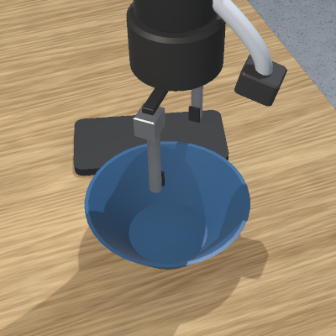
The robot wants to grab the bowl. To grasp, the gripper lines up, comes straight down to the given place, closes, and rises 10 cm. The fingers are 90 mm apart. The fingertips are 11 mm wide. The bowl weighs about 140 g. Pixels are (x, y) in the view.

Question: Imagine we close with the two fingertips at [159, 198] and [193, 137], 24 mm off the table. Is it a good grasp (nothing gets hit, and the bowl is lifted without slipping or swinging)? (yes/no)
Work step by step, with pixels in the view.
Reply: Way in: clear.
The fingers overlap it by 27 mm from their tips.
Width at the pads: 22 mm
Once gripped, the pads press on it about 20° from head-on.
Weight: about 140 g
Center of mass: [167, 219], 63 mm horizontally from the middle of where it's gripped
That's more twist than the pads can resist.
Answer: no
